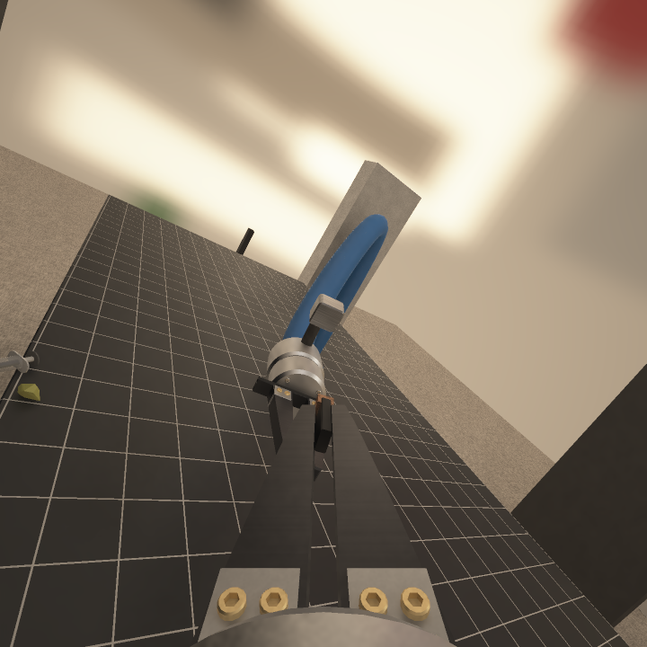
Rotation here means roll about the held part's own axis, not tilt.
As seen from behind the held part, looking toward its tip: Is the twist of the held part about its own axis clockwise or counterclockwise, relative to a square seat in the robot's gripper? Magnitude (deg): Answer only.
clockwise, 17°
